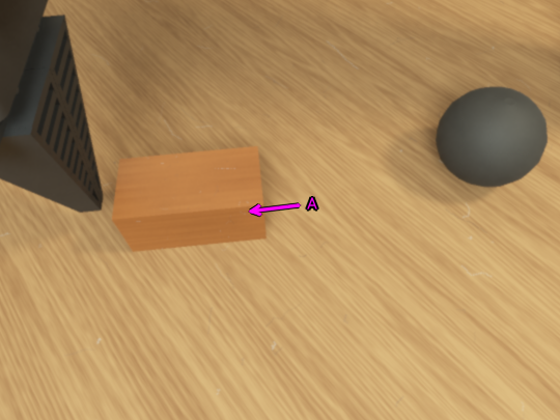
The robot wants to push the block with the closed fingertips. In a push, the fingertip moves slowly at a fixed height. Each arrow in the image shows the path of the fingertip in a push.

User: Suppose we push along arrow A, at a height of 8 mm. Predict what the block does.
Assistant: It slides along with almost no turn.
